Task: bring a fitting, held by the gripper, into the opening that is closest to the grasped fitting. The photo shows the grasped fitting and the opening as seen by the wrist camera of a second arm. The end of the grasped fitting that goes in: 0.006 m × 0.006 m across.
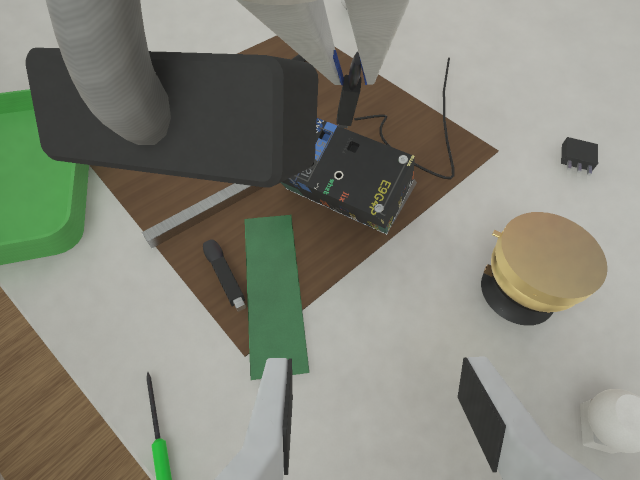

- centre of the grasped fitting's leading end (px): [343, 123]
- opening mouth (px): [353, 146]
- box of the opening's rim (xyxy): [346, 140, 360, 153]
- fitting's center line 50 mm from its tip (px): [355, 70]
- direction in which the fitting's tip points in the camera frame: [-0.06, 0.24, 0.97]
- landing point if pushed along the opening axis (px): [349, 143]

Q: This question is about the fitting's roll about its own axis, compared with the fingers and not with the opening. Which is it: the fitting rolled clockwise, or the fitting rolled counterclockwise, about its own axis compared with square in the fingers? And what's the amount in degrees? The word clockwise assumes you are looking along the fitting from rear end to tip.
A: Can't tell exactly from this view: probably between 20° clockwise and 8° counterclockwise. A closer look or another angle would help.

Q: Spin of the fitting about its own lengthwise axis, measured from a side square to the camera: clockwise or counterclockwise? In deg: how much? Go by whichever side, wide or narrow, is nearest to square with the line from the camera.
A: Unclear from this view: probably between 5° clockwise and 24° counterclockwise. I'd look again from closer, or from another side.

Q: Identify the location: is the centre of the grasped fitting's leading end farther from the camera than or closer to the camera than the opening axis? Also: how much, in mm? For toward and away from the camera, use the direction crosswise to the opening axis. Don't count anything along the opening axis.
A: farther, 3.3 mm

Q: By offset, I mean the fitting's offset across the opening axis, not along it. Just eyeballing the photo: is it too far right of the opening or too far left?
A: It's too far left.

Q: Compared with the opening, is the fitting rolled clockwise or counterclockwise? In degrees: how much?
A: Can't tell exactly from this view: probably between 2° counterclockwise and 31° counterclockwise. I'd look again from closer, or from another side.

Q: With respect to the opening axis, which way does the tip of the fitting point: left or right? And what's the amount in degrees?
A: left, 16°

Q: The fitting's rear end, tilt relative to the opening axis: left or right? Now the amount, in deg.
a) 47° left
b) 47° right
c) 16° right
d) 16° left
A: c
